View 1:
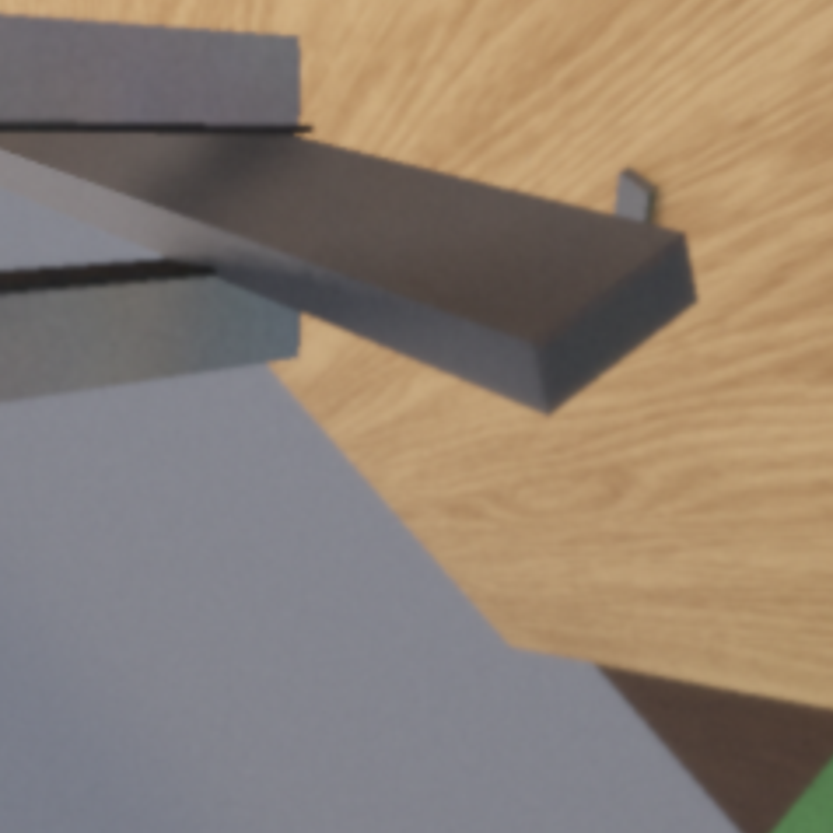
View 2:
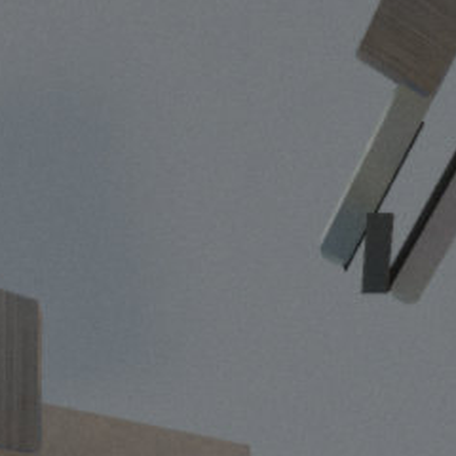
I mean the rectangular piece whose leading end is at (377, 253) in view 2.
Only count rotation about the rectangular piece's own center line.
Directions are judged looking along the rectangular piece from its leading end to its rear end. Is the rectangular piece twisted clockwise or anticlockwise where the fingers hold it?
Anticlockwise
